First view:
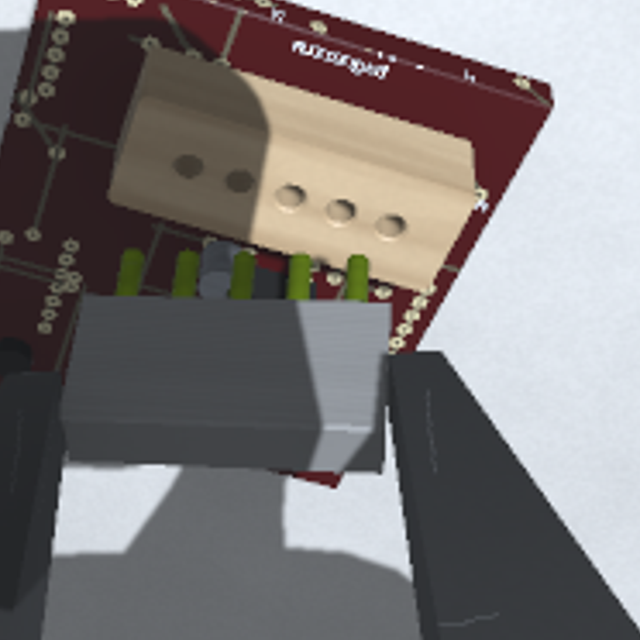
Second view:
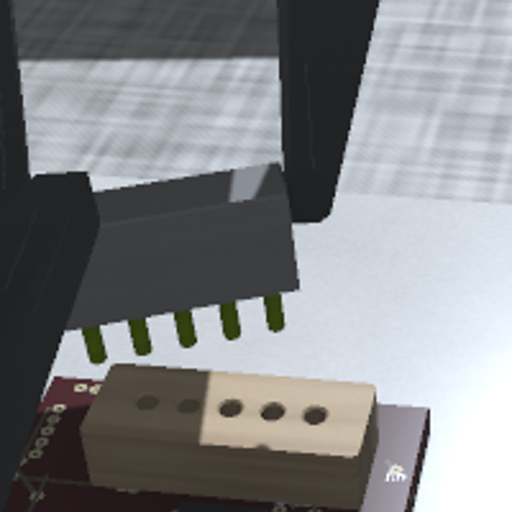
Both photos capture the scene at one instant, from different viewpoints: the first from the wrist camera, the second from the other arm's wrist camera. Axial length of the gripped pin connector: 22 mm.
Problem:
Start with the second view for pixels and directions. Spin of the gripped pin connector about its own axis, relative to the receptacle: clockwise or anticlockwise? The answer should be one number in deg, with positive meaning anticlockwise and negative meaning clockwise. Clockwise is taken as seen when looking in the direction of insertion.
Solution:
+20.8
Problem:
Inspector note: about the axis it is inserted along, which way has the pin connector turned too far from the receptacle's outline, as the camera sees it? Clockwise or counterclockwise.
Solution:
counterclockwise
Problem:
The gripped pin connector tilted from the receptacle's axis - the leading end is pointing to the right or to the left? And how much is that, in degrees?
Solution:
right, 2.3°
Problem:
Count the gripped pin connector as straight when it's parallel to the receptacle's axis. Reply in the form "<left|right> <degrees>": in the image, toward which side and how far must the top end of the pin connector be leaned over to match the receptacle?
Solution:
right 2.3
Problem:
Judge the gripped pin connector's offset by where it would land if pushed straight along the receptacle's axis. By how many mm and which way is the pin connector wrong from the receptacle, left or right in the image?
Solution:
3.8 mm left
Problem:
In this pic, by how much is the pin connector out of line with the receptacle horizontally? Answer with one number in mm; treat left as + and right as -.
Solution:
+3.8 mm
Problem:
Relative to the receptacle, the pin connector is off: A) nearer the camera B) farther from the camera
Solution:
B
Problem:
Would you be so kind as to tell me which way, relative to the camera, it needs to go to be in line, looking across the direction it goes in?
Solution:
Toward the camera
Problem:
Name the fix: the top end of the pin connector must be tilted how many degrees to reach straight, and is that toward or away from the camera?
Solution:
5.7 degrees away from the camera
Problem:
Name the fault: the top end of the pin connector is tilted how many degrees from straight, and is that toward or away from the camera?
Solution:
5.7 degrees toward the camera
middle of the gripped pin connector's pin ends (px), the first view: [244, 259]
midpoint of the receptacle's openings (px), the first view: [290, 198]
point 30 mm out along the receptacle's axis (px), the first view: [278, 424]
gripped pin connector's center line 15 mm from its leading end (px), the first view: [229, 386]
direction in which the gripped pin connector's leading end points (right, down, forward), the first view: [0.11, -0.78, 0.61]
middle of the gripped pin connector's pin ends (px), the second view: [188, 342]
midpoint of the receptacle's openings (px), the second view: [230, 408]
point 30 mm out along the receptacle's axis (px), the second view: [204, 197]
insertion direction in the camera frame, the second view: [0.00, 0.82, 0.57]
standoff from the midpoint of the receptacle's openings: 1.01 cm
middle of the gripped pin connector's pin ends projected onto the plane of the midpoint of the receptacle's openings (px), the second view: [197, 408]
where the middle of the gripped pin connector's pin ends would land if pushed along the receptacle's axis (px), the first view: [250, 191]
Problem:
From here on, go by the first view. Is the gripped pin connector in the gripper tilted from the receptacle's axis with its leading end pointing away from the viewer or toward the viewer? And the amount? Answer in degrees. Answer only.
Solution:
toward, 5.8°
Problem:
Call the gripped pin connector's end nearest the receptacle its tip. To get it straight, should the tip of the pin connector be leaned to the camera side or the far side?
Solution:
Lean it 5.8° to the far side.
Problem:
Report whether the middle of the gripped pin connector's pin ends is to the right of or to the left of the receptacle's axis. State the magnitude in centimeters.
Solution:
left, 0.38 cm
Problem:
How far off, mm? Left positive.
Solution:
3.8 mm
